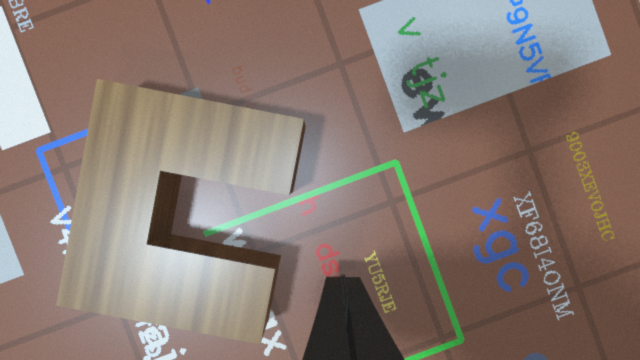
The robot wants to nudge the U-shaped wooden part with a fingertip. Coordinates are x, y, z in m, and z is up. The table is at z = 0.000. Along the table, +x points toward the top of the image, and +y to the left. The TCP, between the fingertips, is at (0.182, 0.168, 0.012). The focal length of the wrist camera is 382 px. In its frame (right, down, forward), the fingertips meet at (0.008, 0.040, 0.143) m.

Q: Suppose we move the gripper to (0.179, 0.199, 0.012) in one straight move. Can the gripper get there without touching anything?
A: No.

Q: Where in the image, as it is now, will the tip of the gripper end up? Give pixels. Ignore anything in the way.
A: (258, 297)

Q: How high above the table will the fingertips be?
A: 0.012 m

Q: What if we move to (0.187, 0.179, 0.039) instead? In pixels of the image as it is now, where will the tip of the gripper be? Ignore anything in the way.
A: (309, 301)

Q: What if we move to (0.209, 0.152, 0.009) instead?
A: (383, 216)

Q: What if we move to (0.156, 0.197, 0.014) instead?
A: (263, 359)

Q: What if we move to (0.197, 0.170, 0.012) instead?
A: (335, 247)
